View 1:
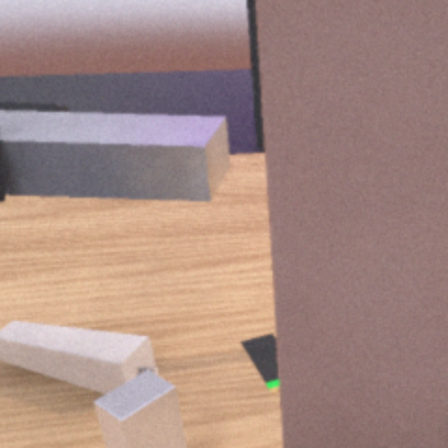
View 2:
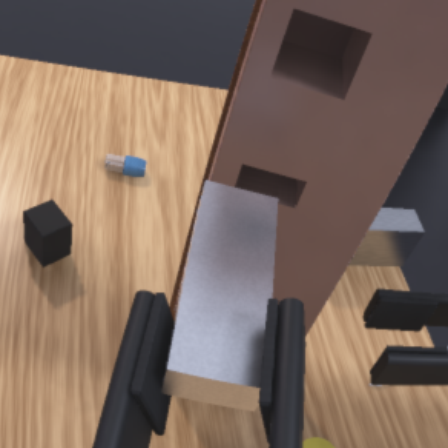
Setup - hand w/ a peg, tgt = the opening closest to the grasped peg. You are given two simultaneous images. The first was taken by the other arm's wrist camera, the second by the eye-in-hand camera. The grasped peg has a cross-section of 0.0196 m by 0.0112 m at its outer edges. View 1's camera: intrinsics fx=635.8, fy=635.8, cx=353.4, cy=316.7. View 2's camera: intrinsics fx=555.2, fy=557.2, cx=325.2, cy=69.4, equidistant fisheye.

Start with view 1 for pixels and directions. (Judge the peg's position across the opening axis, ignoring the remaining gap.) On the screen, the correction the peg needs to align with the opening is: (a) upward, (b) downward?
(b) downward
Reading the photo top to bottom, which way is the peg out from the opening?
Toward the top
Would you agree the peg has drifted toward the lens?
No
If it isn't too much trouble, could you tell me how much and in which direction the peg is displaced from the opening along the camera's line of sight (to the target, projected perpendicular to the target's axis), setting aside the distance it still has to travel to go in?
6 mm away from the camera
